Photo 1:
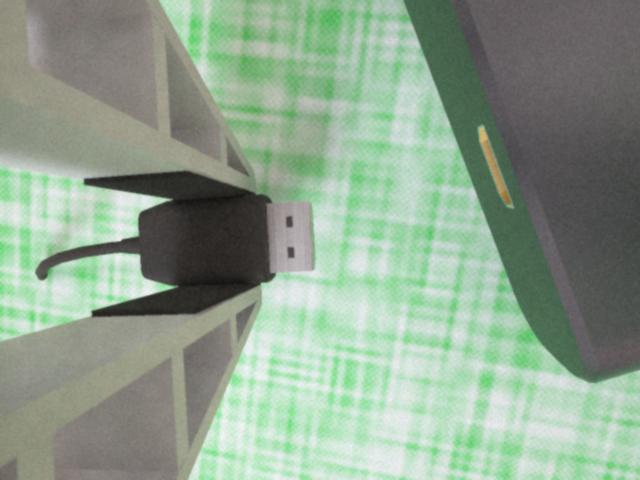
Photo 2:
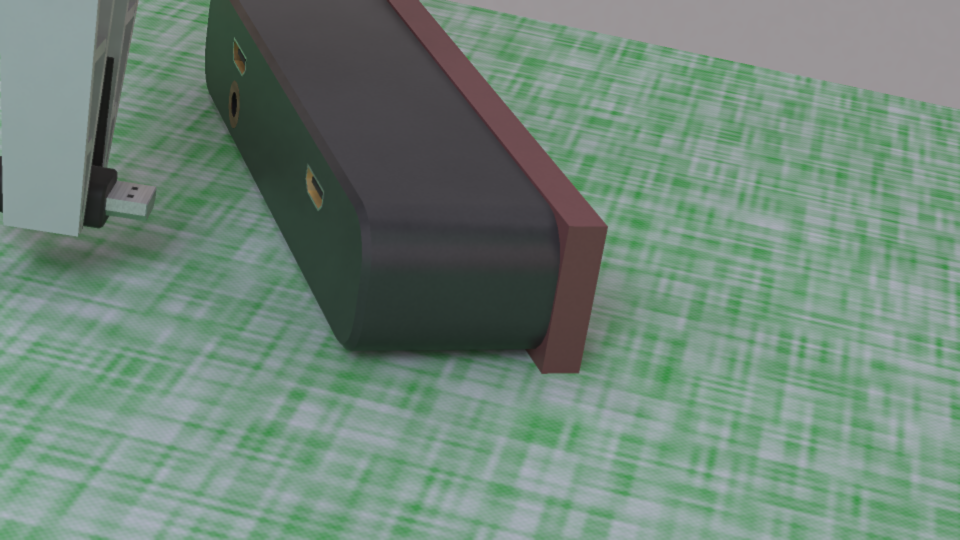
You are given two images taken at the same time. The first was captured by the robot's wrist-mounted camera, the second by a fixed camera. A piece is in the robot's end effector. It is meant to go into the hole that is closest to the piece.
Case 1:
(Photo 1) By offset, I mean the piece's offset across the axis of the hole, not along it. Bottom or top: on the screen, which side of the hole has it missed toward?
top
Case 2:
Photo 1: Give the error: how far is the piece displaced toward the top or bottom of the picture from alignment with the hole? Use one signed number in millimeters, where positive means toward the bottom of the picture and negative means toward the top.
-0.7 mm
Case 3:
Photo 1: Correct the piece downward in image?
Yes
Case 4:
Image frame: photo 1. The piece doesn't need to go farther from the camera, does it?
No, it doesn't.
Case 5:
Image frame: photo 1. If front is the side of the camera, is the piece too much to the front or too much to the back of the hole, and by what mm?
Too much to the back, 4.6 mm.
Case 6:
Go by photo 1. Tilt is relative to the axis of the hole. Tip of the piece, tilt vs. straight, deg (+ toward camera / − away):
-2°
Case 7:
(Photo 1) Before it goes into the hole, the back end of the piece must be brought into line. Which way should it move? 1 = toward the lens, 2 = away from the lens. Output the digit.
2
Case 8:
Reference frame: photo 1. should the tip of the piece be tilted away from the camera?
no
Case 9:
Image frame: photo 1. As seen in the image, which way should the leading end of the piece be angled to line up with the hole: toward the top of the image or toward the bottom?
top
